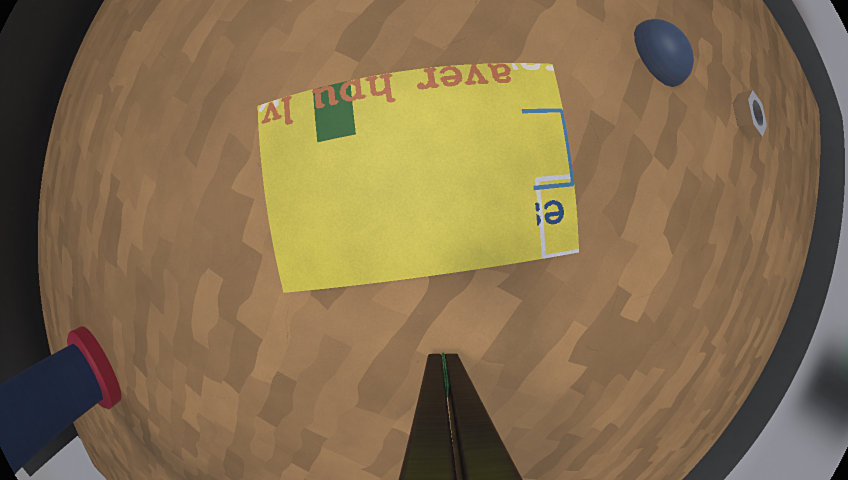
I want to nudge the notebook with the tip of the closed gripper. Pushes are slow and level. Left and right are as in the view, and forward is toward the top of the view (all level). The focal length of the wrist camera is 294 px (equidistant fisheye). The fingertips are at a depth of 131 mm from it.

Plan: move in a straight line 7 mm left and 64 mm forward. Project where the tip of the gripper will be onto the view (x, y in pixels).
[427, 223]

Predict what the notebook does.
It slides along with almost no turn.

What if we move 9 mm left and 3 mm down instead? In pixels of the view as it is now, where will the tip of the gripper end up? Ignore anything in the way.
[423, 355]

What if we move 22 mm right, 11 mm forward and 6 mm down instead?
[487, 330]
